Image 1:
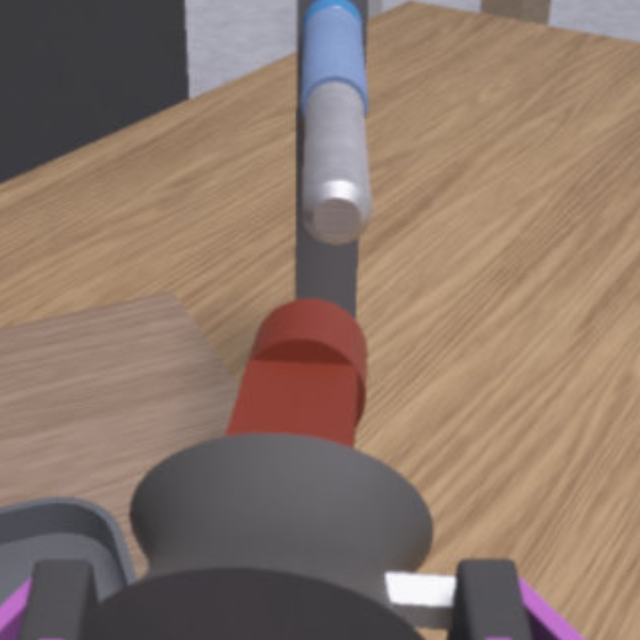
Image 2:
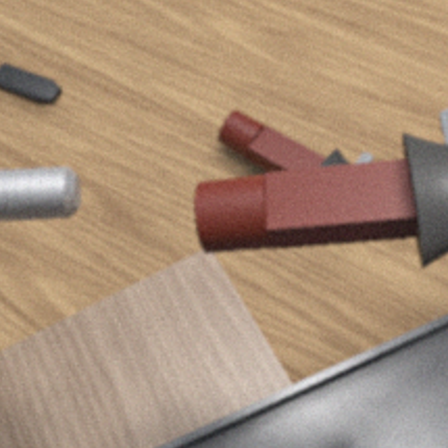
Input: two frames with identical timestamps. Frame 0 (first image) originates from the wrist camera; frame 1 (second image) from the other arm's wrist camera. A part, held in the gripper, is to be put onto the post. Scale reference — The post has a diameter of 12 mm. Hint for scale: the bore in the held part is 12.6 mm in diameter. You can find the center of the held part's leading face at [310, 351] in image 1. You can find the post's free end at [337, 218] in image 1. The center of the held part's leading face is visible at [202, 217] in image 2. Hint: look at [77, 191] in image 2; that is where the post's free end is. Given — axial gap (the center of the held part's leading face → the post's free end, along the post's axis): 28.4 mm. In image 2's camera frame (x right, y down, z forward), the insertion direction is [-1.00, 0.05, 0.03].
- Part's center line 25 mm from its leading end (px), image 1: [296, 428]
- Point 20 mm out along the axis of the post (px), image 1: [338, 278]
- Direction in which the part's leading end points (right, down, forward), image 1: [0.09, -0.31, 0.95]
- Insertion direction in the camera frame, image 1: [0.03, -0.49, 0.87]
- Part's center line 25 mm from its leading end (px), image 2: [309, 207]
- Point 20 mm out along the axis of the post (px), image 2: [164, 187]
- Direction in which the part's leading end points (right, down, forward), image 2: [-0.97, 0.11, 0.23]
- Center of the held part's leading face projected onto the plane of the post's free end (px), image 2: [82, 223]
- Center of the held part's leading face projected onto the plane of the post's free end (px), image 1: [312, 258]
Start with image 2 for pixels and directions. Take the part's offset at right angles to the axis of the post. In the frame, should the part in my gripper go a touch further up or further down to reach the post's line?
up
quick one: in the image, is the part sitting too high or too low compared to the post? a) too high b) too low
b
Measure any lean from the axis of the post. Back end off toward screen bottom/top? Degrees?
Toward screen top, 3°
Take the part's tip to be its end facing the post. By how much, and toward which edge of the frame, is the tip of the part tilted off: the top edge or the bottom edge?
3° toward the bottom edge
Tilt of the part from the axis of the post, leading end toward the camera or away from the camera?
Away
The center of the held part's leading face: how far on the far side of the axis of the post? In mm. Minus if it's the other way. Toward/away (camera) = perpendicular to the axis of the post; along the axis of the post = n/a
5
